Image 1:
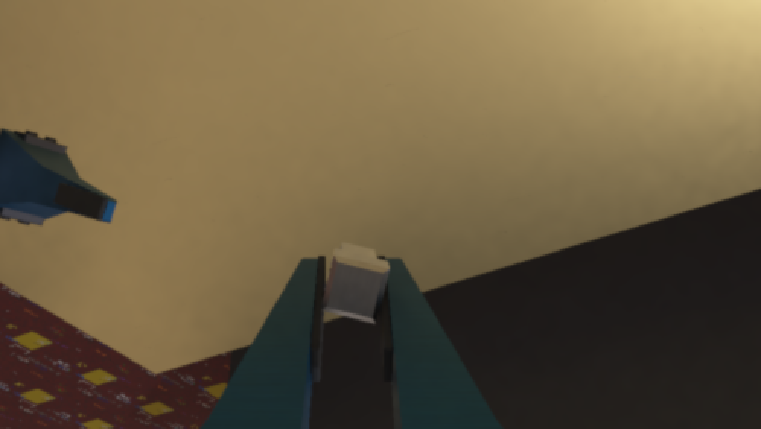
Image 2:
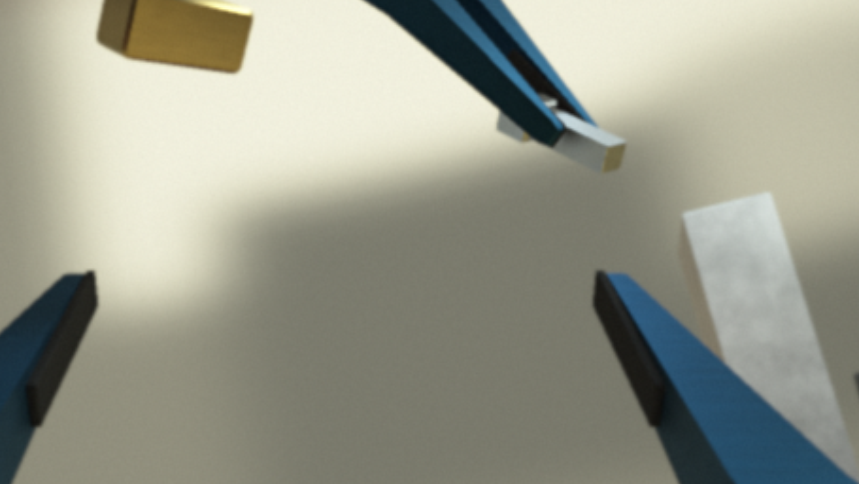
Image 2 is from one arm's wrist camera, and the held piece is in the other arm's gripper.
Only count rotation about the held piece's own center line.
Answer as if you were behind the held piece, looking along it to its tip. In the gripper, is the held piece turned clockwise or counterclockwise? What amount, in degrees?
13.8° clockwise
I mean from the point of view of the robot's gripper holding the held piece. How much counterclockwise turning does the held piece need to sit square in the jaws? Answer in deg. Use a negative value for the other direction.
13.8
